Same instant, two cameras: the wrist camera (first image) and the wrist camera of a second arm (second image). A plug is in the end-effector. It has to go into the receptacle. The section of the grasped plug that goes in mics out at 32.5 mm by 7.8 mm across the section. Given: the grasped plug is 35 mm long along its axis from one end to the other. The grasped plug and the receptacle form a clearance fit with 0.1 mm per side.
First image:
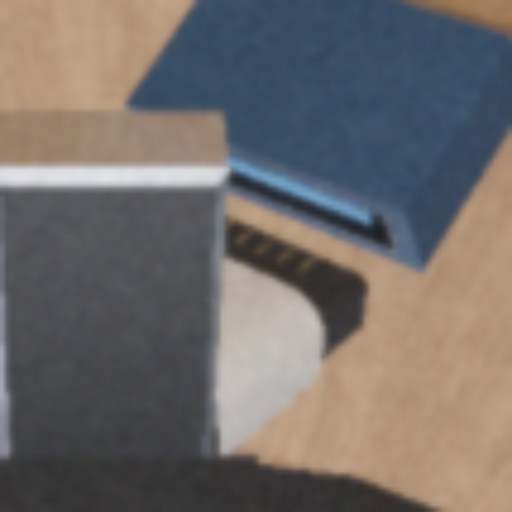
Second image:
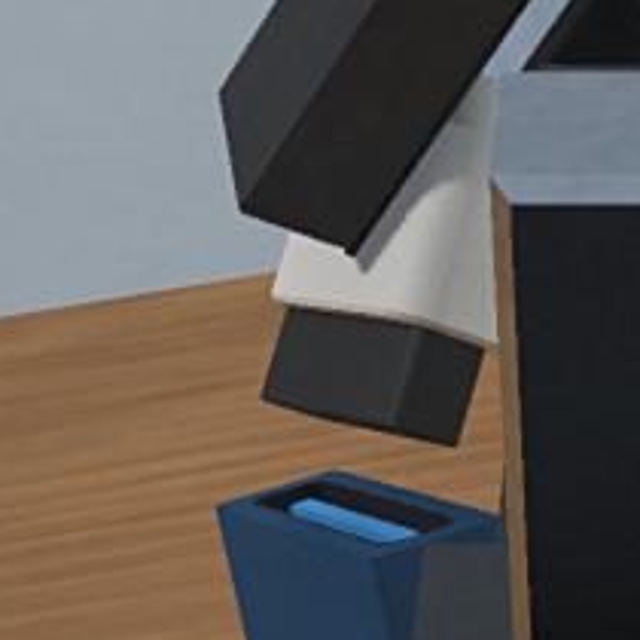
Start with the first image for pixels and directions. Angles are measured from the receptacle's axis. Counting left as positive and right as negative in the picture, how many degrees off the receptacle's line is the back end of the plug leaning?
15°

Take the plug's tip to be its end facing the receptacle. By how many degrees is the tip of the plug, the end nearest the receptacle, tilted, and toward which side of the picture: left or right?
15° to the right

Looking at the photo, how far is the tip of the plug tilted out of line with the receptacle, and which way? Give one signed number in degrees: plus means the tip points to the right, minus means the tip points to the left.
15°

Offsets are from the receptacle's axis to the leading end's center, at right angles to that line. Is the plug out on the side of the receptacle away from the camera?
No

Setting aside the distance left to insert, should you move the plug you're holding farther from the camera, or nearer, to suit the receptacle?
Farther

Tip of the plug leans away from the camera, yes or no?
Yes

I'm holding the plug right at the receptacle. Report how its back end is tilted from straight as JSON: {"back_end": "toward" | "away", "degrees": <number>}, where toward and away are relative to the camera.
{"back_end": "toward", "degrees": 28}

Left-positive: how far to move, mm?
1.8 mm

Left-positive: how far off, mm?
-1.8 mm
